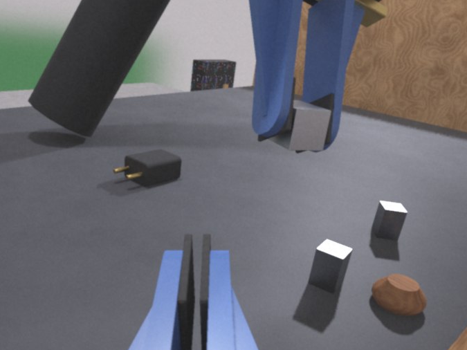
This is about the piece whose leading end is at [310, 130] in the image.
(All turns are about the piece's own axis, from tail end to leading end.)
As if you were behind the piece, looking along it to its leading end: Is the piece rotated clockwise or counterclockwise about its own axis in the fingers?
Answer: Clockwise
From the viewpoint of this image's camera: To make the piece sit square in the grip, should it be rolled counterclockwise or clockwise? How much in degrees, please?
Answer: 14 deg clockwise
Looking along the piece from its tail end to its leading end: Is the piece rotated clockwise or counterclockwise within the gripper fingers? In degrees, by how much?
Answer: 14 deg clockwise
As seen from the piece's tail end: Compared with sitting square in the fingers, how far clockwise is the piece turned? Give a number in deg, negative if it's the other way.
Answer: 14
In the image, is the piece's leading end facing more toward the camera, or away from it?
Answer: Toward
